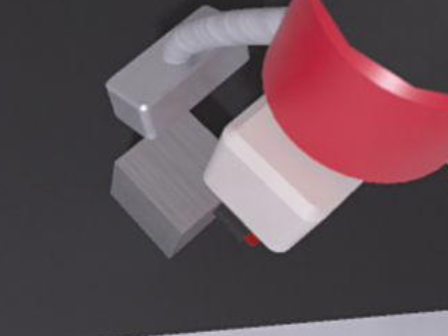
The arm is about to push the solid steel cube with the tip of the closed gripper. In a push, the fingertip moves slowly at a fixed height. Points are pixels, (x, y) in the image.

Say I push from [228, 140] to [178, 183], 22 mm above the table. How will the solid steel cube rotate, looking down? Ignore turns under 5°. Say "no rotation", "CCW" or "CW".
no rotation
